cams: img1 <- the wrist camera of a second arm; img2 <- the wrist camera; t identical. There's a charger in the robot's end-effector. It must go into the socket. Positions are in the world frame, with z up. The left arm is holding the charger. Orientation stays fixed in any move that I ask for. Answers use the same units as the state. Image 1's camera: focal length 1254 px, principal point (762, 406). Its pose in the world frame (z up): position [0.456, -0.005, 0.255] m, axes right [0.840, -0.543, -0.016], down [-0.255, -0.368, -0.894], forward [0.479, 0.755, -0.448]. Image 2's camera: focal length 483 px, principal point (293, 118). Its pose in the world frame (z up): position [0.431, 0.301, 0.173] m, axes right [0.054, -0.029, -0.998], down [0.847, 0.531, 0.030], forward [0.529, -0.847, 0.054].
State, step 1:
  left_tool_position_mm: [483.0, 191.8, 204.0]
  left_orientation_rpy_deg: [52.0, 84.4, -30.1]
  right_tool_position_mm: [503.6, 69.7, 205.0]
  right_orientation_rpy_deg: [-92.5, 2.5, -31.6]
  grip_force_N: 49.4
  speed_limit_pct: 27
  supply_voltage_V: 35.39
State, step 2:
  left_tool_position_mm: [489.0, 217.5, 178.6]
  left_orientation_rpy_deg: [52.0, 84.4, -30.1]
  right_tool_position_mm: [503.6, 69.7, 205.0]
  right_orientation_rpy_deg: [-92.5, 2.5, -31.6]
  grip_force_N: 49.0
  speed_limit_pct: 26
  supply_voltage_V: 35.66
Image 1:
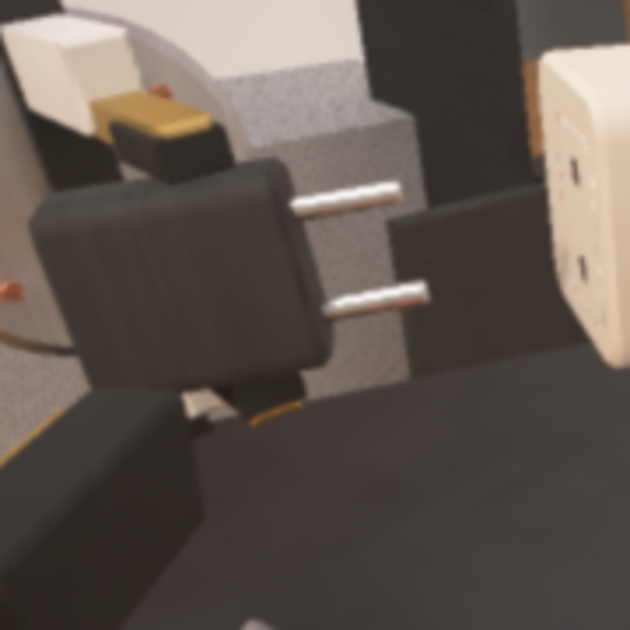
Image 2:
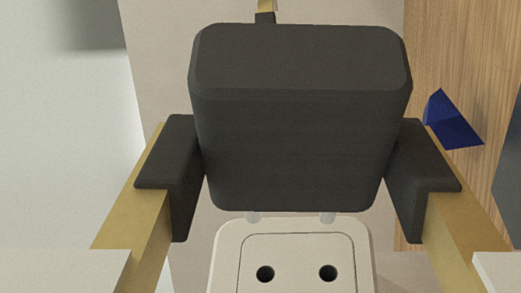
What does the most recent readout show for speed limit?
26%
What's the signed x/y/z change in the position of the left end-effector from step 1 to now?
[6.0, 25.7, -25.4]
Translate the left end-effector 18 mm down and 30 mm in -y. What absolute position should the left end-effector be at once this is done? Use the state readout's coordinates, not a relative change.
[489.0, 187.5, 160.6]
